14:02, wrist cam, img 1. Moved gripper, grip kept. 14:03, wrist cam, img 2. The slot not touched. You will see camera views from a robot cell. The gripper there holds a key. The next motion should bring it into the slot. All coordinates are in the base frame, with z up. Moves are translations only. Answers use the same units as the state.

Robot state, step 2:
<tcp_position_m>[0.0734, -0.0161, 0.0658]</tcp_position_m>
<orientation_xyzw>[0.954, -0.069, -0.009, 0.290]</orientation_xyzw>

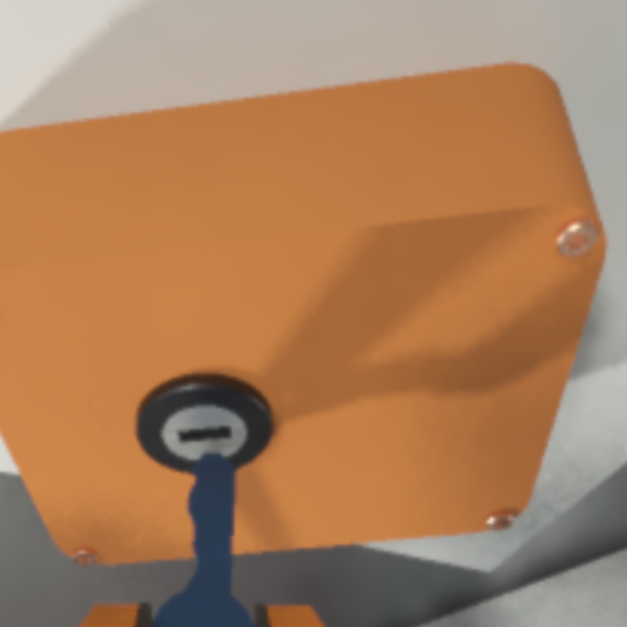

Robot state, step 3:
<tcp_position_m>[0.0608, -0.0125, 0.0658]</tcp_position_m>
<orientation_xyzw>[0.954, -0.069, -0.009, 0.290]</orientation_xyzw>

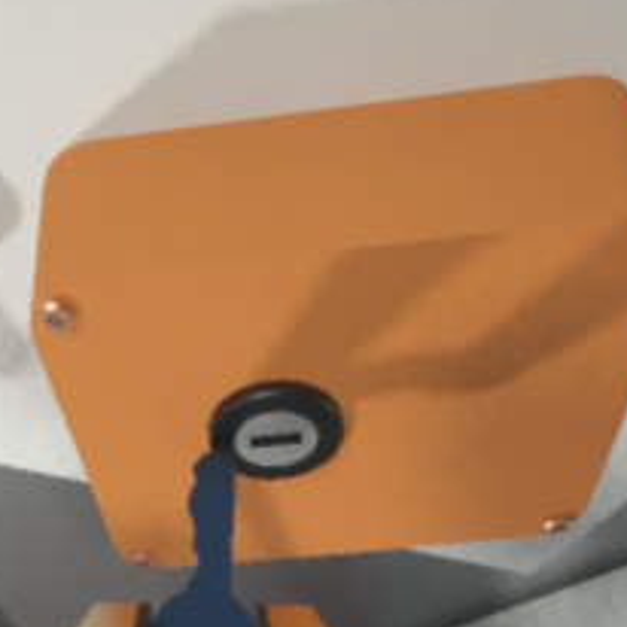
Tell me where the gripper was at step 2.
[0.0734, -0.0161, 0.0658]
